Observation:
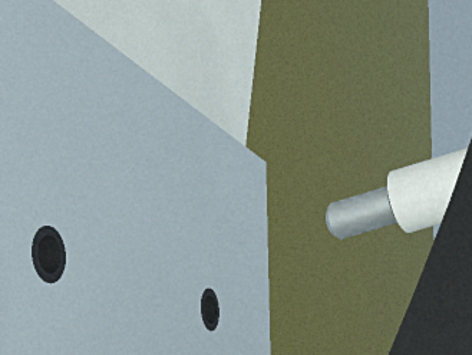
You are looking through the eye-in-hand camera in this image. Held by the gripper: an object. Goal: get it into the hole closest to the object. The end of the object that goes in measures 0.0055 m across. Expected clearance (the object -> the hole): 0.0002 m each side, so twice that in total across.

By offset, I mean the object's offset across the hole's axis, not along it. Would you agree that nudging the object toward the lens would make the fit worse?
Yes
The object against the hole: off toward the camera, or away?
toward the camera
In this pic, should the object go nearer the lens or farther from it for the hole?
Farther
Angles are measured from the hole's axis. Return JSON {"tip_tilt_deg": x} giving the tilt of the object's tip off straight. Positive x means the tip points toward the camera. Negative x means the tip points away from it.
{"tip_tilt_deg": -5}
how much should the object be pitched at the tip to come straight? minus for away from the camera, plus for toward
+5°
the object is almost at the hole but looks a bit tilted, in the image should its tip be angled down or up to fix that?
its tip should be angled up.
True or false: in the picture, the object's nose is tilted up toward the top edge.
False
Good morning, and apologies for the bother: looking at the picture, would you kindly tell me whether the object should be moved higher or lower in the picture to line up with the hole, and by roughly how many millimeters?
Higher, by 1 mm
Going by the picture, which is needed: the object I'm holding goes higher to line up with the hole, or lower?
higher
